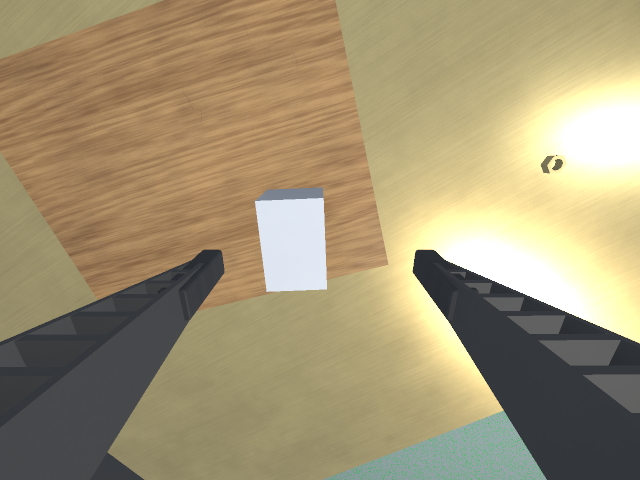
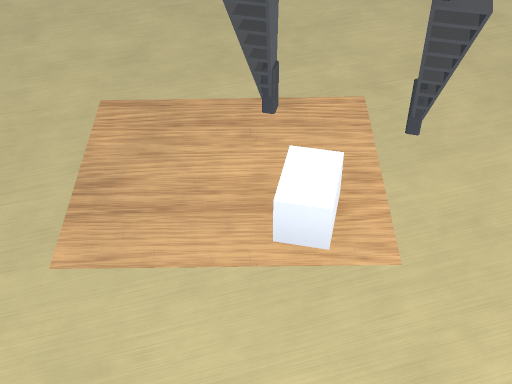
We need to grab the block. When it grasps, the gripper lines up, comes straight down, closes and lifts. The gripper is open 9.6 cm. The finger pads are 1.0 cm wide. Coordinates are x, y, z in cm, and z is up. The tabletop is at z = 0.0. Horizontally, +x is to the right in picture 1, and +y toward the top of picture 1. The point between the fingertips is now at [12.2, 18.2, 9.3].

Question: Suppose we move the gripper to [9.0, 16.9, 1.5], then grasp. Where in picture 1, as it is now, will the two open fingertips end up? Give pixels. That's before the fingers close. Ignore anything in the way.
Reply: [219, 235] and [339, 235]

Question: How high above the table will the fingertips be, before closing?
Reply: 1.5 cm

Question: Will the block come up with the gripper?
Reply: Yes

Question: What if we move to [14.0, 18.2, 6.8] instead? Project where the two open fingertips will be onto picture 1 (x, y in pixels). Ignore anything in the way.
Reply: [269, 243] and [429, 243]

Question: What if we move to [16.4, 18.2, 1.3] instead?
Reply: [311, 218] and [432, 218]
